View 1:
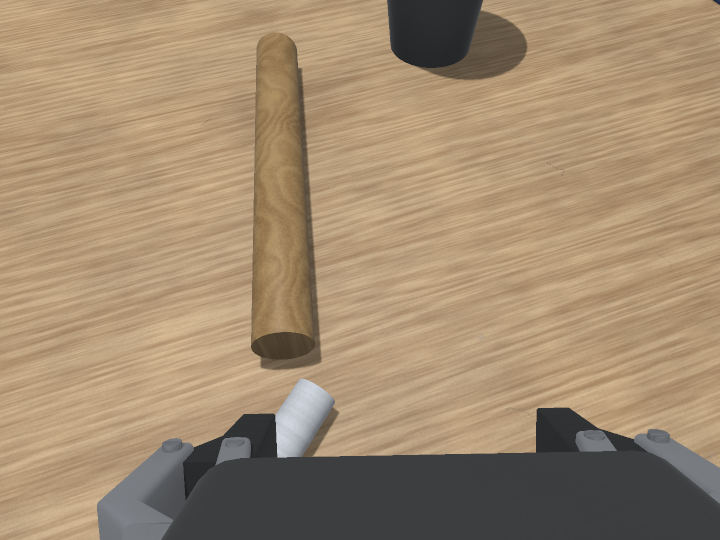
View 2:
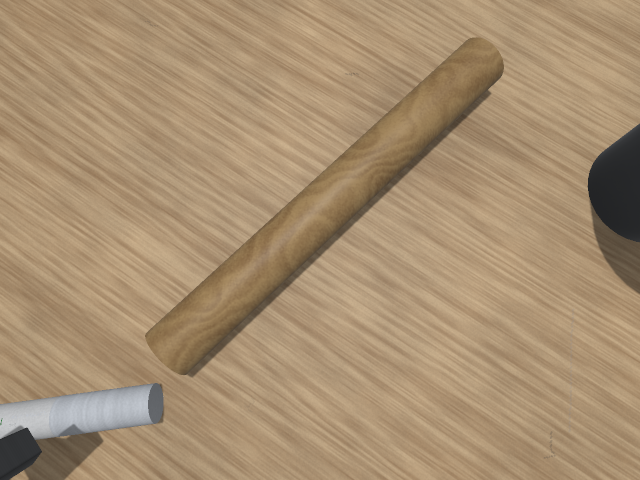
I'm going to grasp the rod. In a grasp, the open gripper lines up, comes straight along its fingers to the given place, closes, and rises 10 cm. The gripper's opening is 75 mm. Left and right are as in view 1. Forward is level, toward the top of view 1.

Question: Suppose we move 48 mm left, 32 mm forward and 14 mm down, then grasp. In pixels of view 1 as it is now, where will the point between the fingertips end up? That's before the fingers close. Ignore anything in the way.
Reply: (260, 355)

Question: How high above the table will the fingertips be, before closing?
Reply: 29 mm

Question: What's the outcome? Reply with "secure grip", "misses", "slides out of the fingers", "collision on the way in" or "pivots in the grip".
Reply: misses
